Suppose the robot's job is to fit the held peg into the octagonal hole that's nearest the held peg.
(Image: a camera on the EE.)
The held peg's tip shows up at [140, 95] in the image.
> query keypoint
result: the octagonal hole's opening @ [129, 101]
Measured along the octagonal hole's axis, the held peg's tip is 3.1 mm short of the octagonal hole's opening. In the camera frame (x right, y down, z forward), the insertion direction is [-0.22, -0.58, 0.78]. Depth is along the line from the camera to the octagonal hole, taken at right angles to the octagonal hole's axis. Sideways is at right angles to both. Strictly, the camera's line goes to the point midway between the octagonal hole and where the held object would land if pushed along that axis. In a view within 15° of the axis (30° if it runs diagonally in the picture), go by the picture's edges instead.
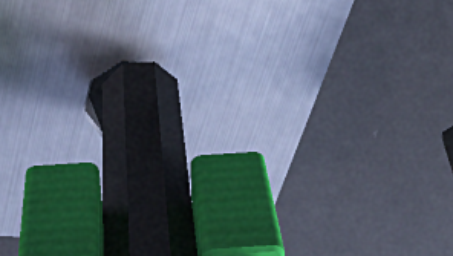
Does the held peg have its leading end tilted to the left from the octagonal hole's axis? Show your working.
Leading end at [140, 95]
30 mm back along its center line: [148, 217]
If it were straight, that would be at [194, 213]
The difference has a component of 44.1 px to the left
At about 7.6 px/mm, that's 44.1 / 7.6 = 5.8 mm
Its back end leans asin(5.8 / 30) = 11° that way, so its leading end points to the right
So: No
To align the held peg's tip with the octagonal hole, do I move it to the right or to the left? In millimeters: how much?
Left, 2.0 mm
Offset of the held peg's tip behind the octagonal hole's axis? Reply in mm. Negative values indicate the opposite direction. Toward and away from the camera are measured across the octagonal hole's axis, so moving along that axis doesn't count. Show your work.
Leading end at [140, 95], octagonal hole at [129, 101]
Gap along the axis ≈ 3.1 mm
Pushed straight in, it lands at [135, 84]
Its miss has a component of 12.3 px toward the viewer
Scale that way ≈ 5.26 px/mm
Offset = 12.3 / 5.26 = 2.3 mm
So: -2.3
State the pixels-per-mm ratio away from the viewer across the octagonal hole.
5.2
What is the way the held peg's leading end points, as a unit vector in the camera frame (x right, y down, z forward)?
[-0.02, -0.60, 0.80]
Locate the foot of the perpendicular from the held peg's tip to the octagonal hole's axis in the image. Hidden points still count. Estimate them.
[134, 111]
